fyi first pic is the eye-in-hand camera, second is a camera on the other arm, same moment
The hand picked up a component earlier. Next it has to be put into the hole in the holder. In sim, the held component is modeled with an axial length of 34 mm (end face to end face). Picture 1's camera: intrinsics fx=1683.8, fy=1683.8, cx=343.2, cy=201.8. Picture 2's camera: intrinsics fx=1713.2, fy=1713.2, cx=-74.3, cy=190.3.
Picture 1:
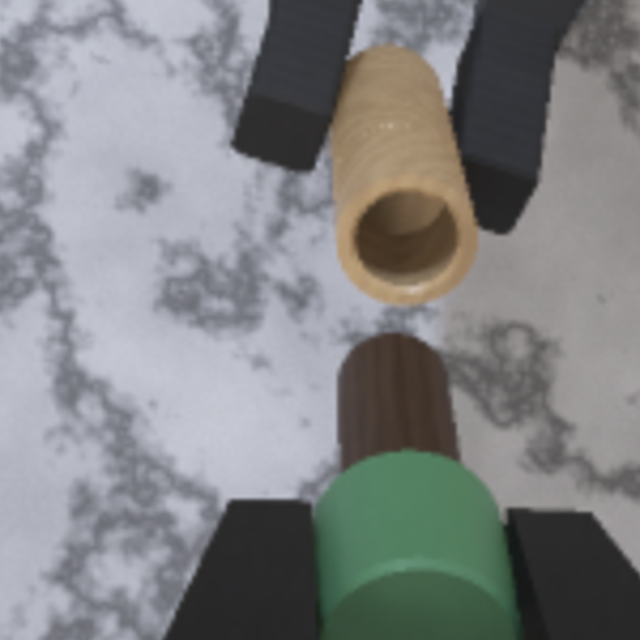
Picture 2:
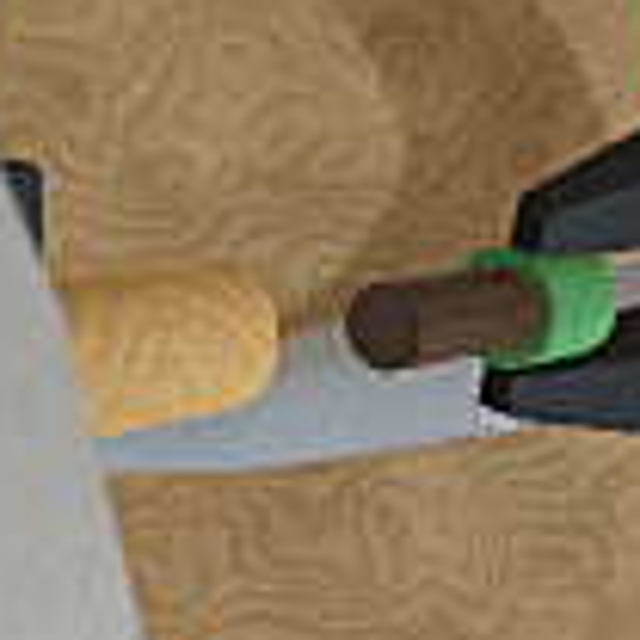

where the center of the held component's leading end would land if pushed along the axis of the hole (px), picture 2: (205, 359)
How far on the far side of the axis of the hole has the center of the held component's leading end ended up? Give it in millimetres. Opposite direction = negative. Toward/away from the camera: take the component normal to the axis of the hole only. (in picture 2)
+1.8
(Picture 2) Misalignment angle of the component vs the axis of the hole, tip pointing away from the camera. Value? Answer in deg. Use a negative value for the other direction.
0
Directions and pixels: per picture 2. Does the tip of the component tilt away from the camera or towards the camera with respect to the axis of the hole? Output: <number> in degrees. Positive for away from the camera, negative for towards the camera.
0
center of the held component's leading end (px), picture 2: (383, 327)
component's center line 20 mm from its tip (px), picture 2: (493, 308)
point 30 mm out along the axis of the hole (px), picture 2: (413, 300)
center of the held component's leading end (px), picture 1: (392, 383)
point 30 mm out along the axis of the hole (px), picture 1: (430, 395)
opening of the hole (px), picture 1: (407, 241)
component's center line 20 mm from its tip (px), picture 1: (405, 522)
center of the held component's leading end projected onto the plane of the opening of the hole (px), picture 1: (378, 247)
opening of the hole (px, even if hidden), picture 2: (216, 333)
